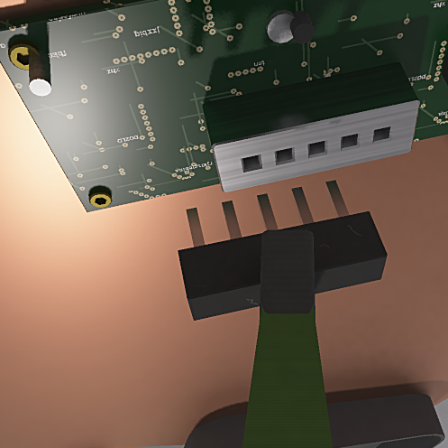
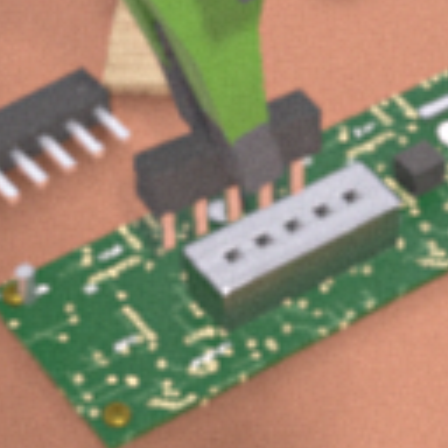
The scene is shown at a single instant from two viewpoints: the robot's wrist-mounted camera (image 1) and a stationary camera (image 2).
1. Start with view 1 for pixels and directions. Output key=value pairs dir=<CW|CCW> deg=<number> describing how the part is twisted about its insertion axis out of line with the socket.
dir=CW deg=3
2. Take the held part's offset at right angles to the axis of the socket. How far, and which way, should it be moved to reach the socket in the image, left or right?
15.6 mm right
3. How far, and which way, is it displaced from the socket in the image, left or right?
15.6 mm left
